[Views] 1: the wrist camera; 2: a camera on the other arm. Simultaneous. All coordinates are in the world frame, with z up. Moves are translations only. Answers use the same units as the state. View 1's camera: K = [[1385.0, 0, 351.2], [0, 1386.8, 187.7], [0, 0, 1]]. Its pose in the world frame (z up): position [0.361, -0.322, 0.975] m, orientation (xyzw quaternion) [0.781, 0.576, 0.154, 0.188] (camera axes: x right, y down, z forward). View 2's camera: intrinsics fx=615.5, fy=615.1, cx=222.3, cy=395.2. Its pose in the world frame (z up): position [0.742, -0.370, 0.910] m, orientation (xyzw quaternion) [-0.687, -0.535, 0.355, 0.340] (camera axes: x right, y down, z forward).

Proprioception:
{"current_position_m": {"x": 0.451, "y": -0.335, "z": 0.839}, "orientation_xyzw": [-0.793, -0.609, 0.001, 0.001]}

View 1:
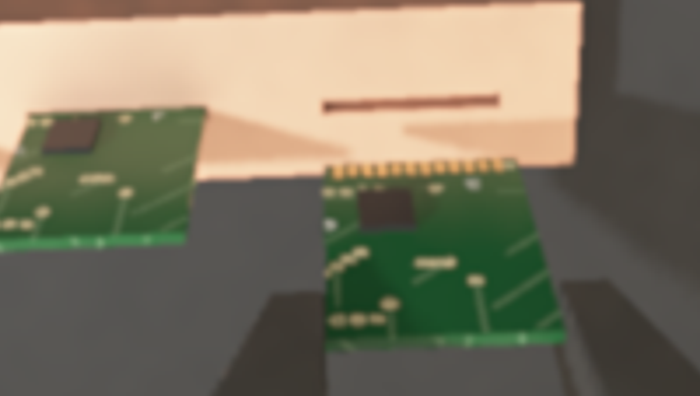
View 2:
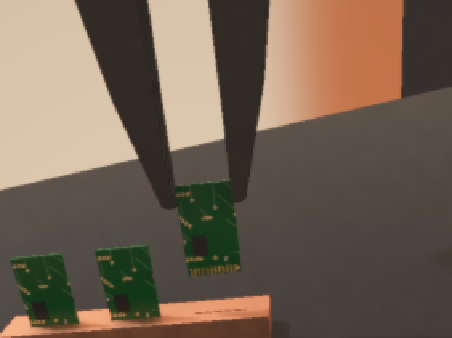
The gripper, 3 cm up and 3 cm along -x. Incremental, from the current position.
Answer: {"x": -0.030, "y": 0.000, "z": 0.030}
